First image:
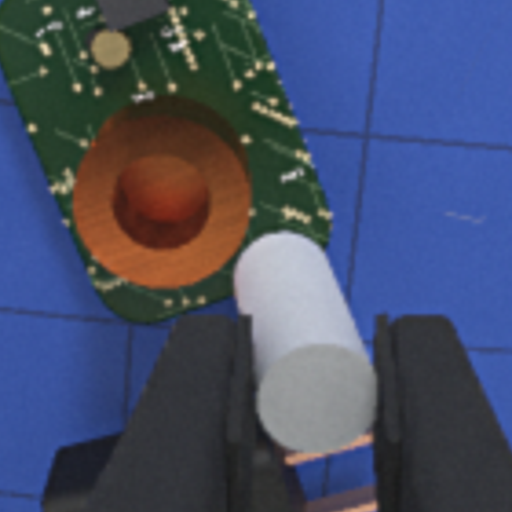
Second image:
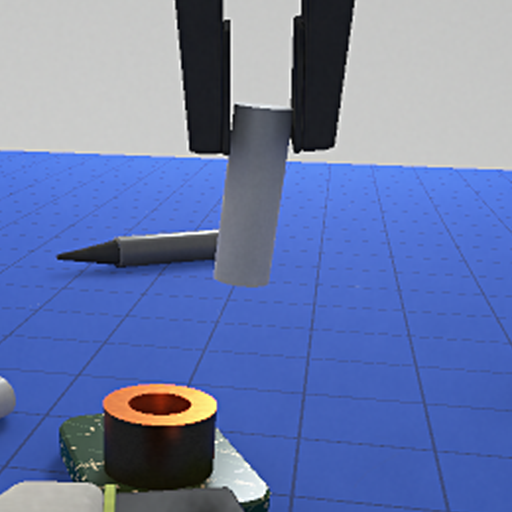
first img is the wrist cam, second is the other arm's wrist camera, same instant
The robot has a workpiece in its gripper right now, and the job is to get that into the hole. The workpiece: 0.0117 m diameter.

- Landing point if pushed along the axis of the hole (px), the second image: [233, 409]
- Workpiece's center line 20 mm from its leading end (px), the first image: [301, 342]
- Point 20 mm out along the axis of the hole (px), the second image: [162, 317]
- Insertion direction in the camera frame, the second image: [-0.02, 0.91, 0.41]
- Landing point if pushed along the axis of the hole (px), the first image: [276, 211]
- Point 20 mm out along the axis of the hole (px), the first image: [151, 245]
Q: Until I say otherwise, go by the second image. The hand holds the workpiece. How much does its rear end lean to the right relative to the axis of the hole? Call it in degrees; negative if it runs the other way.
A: +4
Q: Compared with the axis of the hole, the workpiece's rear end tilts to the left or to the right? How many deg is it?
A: 4° right
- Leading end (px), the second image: [241, 279]
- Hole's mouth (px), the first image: [161, 203]
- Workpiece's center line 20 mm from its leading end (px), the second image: [254, 181]
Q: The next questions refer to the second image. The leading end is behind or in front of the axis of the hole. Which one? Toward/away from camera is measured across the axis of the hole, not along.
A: In front
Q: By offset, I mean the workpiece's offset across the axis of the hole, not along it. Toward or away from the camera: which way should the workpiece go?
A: Away from the camera
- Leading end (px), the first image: [282, 278]
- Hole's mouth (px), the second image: [159, 403]
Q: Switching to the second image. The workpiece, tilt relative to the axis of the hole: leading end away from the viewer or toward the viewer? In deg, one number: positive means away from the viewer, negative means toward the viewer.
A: +1
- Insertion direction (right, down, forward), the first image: [-0.06, -0.15, 0.99]
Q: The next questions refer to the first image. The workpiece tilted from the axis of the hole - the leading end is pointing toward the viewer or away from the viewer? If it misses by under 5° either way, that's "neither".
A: neither
